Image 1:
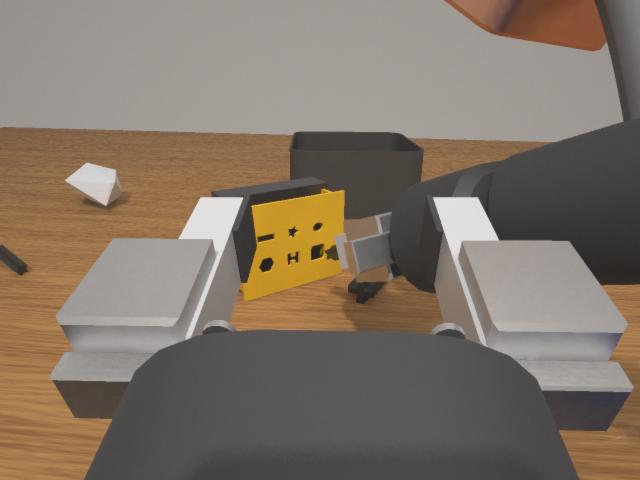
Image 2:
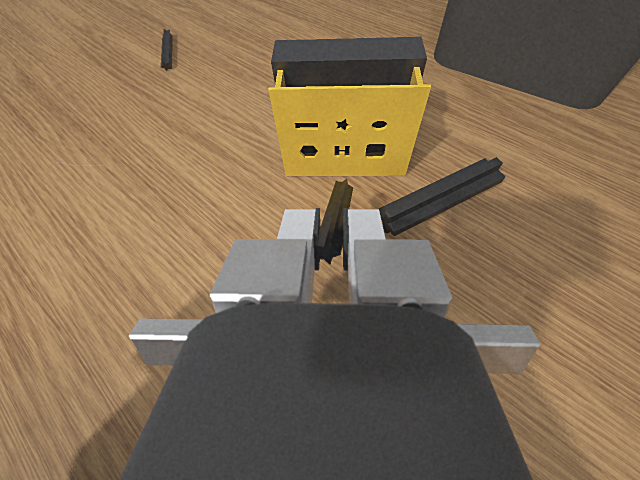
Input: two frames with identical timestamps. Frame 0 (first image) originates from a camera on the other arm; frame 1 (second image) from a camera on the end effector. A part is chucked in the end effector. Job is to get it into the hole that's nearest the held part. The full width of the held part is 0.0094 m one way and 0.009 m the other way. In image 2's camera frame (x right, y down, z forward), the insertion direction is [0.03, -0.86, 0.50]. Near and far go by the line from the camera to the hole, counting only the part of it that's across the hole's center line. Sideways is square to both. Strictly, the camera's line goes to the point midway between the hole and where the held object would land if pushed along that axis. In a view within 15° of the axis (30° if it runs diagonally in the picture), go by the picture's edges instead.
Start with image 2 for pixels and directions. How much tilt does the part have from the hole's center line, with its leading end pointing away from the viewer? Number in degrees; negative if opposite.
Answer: 29
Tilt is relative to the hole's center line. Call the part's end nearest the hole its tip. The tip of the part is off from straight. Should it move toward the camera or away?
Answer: toward
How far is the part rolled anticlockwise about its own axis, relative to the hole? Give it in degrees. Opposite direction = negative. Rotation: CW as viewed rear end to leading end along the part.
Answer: 0
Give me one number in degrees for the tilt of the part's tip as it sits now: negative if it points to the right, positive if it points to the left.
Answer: -6°
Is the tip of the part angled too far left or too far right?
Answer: Too far right
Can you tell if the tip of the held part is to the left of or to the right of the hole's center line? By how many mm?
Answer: 0 mm
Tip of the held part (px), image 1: [330, 253]
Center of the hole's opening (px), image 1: [293, 232]
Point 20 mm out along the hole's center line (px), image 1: [309, 241]
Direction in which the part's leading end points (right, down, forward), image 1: [-0.41, 0.16, 0.90]
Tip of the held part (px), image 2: [343, 186]
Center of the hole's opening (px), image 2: [342, 126]
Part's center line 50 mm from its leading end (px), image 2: [330, 237]
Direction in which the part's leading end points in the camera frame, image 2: [0.16, -0.51, 0.85]
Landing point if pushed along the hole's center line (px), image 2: [342, 126]
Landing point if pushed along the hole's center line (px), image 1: [293, 232]
